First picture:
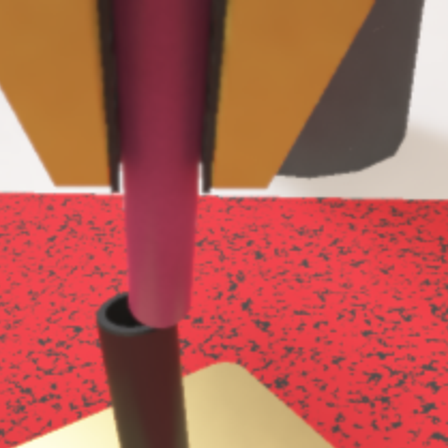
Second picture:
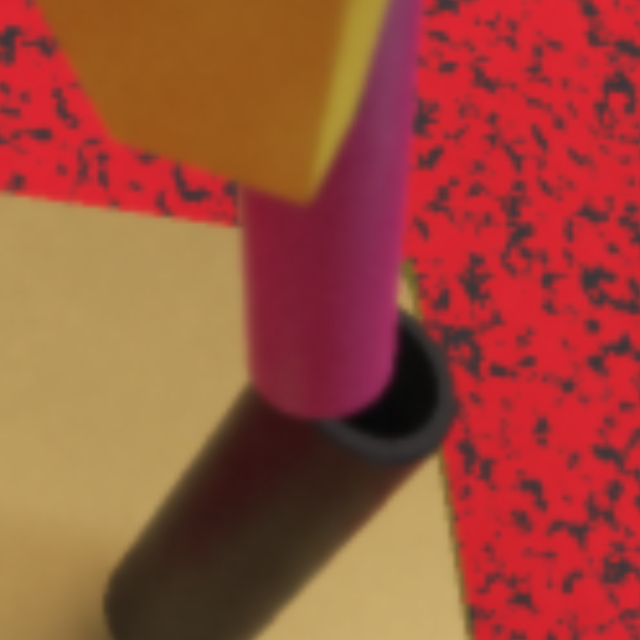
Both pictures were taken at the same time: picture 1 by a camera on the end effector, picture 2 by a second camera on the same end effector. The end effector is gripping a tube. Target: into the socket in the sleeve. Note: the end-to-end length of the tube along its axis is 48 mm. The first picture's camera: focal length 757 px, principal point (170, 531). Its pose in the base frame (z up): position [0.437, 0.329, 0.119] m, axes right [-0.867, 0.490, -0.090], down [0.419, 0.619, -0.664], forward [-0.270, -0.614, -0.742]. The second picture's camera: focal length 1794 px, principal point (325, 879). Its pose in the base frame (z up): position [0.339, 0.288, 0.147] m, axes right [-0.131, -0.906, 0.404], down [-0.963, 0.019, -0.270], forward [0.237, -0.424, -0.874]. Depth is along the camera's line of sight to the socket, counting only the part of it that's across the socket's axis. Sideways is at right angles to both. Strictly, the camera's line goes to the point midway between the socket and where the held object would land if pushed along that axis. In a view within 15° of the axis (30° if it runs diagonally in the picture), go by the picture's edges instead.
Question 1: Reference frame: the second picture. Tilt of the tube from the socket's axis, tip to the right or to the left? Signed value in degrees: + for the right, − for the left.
21
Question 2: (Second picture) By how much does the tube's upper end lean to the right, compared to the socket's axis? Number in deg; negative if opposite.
-21
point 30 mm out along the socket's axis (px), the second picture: (638, 54)
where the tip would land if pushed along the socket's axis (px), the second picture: (294, 387)
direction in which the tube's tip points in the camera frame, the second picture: [-0.02, 0.34, 0.94]
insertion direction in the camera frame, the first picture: [0.09, 0.66, 0.74]
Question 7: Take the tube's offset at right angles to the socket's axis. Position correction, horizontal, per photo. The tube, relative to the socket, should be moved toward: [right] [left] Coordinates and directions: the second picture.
Right
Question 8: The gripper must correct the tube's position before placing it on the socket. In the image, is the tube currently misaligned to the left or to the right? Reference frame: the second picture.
To the left
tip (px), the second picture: (318, 355)
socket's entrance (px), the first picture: (135, 310)
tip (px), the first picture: (160, 301)
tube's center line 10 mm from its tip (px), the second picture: (321, 243)
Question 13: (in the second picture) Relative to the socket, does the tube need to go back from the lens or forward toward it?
Back from the lens, 4.9 mm.
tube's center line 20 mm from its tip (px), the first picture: (160, 195)
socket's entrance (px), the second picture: (374, 374)
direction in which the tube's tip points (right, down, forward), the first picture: [-0.02, 0.34, 0.94]
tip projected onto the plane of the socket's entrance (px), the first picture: (162, 323)
